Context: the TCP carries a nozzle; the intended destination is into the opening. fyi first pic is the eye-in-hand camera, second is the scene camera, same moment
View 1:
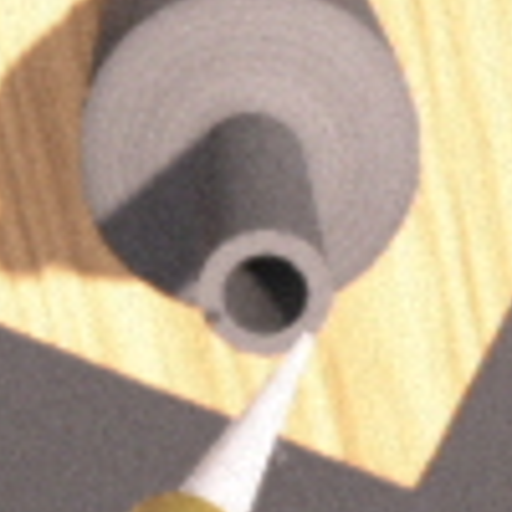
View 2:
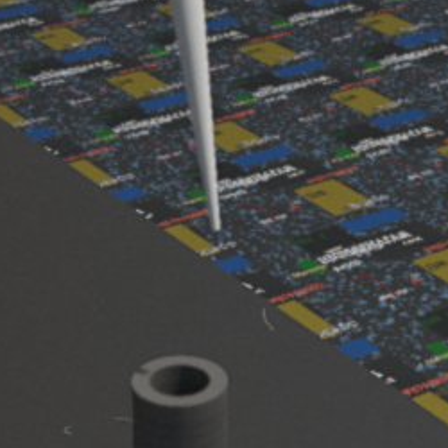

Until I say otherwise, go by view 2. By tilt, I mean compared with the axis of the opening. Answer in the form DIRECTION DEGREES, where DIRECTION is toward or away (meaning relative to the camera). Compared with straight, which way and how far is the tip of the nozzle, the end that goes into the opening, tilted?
toward 12
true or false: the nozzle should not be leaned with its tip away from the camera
false
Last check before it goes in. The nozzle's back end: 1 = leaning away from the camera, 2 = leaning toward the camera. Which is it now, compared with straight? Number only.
1
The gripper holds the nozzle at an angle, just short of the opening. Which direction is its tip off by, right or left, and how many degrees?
Right, 7 degrees
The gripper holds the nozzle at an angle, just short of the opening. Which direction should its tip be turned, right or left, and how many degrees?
Left, 7 degrees
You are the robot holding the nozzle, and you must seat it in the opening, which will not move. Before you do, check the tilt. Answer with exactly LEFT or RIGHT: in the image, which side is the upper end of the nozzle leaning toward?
LEFT
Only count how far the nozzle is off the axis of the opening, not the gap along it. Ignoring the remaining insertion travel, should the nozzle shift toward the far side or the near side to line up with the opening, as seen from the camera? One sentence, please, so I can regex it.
It should shift toward the near side.
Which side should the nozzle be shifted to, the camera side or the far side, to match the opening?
The camera side, 1.6 mm.
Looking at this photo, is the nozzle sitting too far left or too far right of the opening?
It's sitting too far right.
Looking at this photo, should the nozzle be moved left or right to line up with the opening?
It should be moved left.
